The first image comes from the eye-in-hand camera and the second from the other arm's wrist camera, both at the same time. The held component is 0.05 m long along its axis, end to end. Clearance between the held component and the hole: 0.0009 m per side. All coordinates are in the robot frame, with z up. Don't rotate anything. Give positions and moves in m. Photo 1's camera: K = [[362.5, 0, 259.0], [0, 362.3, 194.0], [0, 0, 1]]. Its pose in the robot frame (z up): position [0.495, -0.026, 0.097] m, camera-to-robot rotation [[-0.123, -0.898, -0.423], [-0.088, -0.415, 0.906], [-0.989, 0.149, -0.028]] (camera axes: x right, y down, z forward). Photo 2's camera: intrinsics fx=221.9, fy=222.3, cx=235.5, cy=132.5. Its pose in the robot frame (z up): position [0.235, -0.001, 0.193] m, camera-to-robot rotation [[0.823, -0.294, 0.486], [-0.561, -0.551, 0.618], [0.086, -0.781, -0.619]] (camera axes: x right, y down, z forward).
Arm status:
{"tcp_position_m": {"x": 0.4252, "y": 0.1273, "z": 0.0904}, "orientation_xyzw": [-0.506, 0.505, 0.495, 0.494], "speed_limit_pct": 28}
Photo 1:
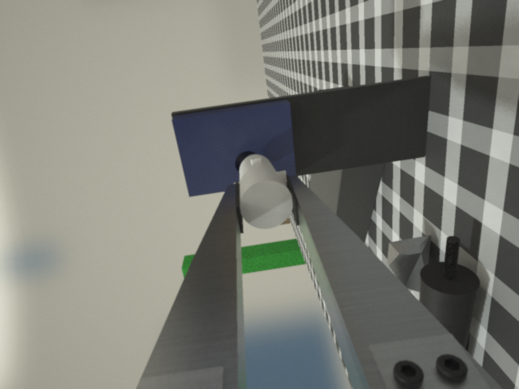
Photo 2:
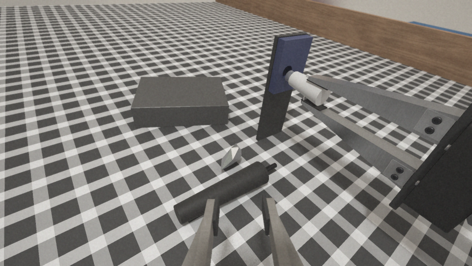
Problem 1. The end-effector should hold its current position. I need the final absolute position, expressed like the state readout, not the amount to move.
{"x": 0.4252, "y": 0.1273, "z": 0.0904}
